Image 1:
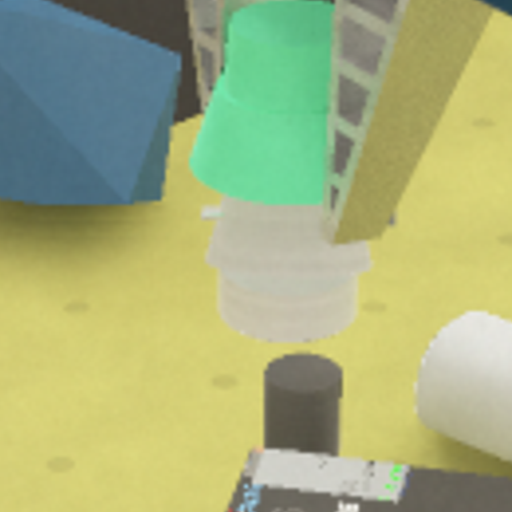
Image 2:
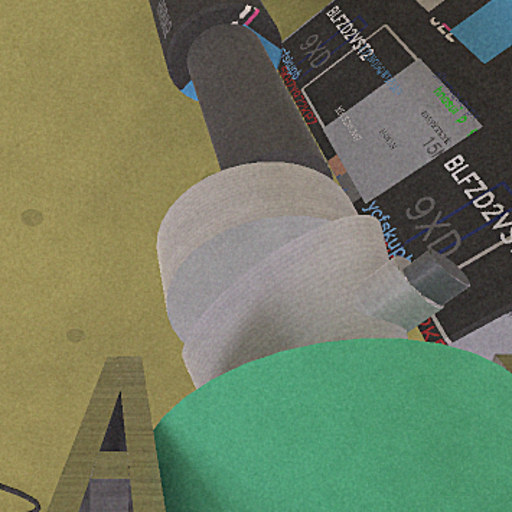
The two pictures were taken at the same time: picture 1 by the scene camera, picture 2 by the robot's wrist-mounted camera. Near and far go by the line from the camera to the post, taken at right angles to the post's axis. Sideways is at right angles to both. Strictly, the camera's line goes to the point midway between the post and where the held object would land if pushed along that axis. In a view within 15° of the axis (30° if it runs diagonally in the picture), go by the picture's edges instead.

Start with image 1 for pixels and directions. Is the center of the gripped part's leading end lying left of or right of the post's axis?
Left
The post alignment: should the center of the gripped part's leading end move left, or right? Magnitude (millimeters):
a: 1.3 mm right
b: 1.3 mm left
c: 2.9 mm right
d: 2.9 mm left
c
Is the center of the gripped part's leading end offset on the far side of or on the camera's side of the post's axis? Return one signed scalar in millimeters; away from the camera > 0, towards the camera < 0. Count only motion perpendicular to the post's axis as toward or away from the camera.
4.7
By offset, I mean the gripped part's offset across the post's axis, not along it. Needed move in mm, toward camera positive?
4.7 mm
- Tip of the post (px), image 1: x=303, y=372
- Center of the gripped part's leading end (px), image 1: x=287, y=310
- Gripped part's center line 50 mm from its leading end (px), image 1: x=293, y=28
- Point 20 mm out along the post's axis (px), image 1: x=306, y=265
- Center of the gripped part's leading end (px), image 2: x=254, y=238
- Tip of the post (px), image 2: x=281, y=189
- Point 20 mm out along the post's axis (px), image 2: x=334, y=313
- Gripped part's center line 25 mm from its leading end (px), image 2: x=324, y=442
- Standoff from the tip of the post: 9.0 mm
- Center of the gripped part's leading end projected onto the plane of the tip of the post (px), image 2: x=237, y=189
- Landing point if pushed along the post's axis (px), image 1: x=286, y=357
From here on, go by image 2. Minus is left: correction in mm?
5.1 mm
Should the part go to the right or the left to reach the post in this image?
The right
